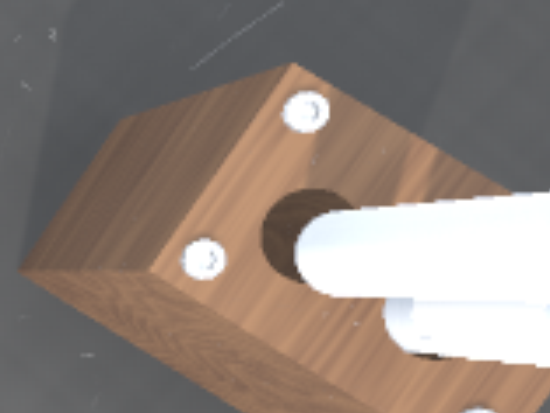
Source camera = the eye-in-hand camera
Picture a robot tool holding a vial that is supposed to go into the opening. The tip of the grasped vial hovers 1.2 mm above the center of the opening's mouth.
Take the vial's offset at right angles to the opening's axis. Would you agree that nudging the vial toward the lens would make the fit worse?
No

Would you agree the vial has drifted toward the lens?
No
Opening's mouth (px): (311, 236)
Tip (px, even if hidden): (337, 253)
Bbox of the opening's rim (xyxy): [260, 188, 362, 283]
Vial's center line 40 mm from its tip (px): (524, 248)
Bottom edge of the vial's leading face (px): (338, 291)
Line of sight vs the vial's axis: 27°
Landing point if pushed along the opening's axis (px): (332, 253)
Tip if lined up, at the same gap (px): (315, 235)
